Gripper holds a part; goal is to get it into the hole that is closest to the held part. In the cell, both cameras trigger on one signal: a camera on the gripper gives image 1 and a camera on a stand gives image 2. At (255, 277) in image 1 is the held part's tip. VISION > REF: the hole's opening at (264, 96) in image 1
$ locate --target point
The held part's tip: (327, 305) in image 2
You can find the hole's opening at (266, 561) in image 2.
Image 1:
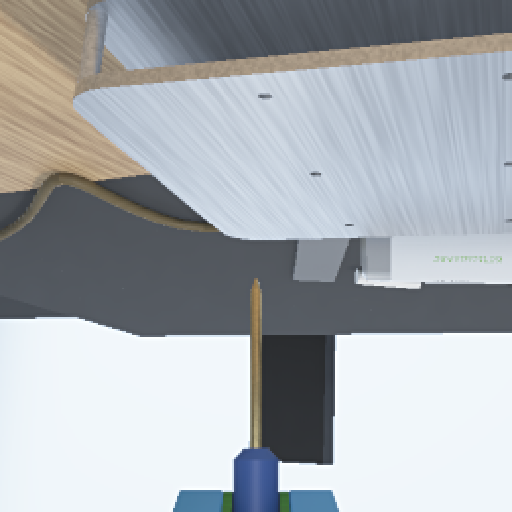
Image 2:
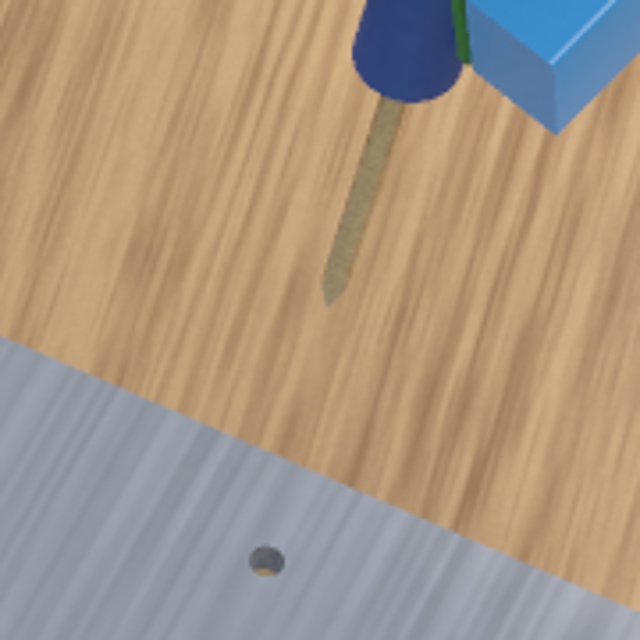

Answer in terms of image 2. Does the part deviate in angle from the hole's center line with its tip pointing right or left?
Left
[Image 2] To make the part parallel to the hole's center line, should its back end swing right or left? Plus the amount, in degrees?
Left, 2.6 degrees
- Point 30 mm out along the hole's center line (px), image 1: (258, 227)
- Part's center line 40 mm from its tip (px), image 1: (255, 491)
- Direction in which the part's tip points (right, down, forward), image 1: [0.00, -0.93, 0.36]
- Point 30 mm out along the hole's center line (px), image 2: (311, 374)
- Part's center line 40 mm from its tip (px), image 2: (422, 11)
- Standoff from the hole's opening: 40 mm
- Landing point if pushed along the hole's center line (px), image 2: (265, 562)
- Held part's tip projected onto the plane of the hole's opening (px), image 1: (265, 96)
